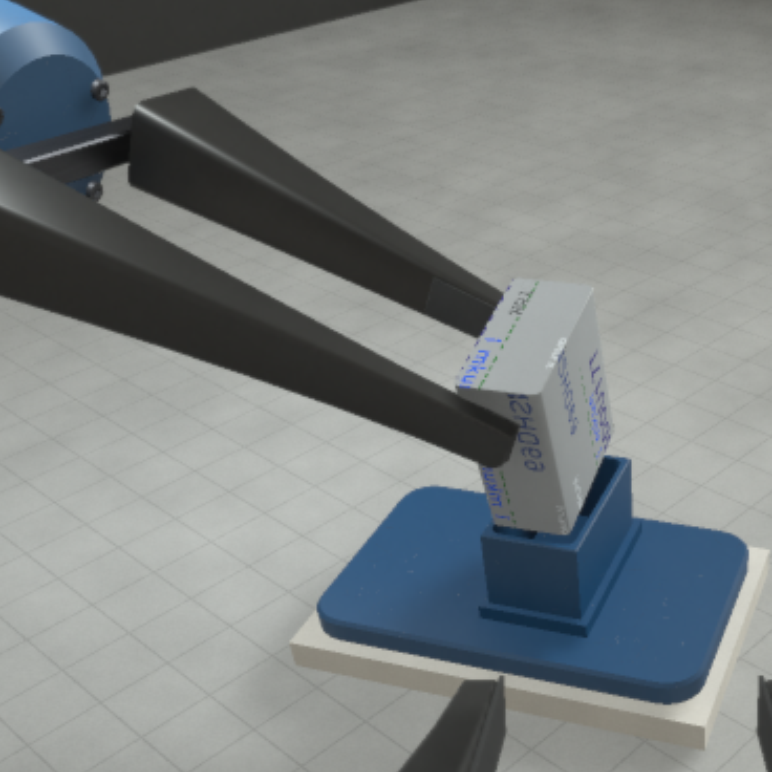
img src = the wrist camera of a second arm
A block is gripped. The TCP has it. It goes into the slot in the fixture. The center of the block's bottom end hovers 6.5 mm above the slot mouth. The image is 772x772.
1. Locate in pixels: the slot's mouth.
(558, 494)
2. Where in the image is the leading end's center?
(555, 474)
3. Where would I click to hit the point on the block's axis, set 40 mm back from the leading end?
(527, 343)
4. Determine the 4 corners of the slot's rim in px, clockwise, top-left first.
(546, 448), (623, 460), (572, 546), (489, 532)
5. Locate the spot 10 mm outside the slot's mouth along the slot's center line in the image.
(556, 460)
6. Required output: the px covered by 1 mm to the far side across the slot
2.2
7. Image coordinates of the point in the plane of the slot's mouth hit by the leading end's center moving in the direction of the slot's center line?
(557, 497)
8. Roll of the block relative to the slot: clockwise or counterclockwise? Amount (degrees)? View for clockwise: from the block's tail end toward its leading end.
0°
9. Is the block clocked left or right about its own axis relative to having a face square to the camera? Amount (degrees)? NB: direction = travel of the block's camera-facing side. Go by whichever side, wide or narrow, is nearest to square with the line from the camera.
left, 27°
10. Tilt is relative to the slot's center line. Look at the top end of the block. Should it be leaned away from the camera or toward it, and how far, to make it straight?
Away from the camera, 12 degrees
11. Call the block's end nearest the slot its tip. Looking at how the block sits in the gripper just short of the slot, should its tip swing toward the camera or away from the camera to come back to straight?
Its tip should swing 12° toward the camera.
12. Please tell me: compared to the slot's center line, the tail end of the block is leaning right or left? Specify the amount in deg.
left, 6°
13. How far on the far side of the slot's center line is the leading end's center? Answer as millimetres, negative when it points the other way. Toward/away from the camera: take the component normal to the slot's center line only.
-1.0
